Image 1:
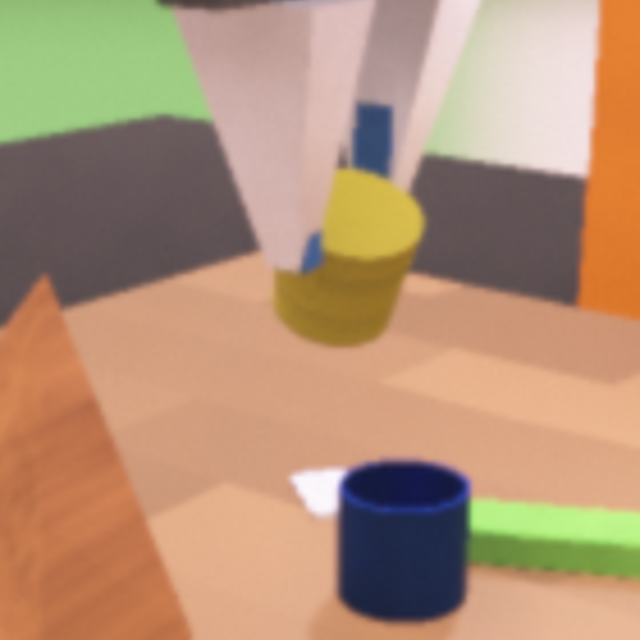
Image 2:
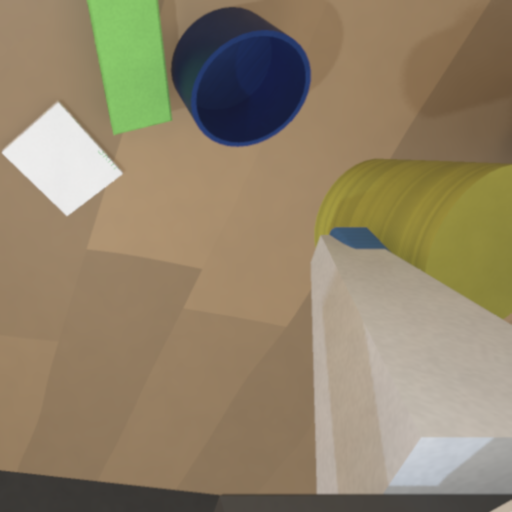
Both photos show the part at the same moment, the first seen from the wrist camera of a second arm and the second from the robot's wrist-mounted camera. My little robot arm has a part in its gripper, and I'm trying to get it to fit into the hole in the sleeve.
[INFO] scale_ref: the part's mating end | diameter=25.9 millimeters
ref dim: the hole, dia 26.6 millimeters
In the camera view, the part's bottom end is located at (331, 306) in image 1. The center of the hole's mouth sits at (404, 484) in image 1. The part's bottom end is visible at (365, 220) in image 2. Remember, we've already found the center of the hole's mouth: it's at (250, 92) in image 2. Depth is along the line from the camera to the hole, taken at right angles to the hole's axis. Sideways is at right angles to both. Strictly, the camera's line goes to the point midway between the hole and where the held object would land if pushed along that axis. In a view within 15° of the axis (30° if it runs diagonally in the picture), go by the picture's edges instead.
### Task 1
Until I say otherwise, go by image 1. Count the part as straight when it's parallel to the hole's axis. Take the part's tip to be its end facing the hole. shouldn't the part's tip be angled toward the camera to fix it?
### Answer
yes
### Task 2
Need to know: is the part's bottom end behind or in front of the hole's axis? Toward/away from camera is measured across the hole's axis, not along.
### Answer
In front
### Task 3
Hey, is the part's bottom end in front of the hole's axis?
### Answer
Yes
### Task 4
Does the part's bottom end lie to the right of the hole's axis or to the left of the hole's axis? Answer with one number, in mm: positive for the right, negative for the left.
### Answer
-15.5
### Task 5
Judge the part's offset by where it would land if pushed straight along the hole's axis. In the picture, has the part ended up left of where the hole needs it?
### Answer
Yes
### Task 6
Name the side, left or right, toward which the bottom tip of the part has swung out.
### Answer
left
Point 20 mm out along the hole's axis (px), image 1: (406, 397)
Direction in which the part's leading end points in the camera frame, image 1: [-0.18, 0.69, 0.70]
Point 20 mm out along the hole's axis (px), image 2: (279, 123)
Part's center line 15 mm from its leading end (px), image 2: (438, 238)
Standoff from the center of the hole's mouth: 41.4 mm
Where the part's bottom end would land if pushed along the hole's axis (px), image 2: (287, 135)
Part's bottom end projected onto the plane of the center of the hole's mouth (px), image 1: (331, 495)
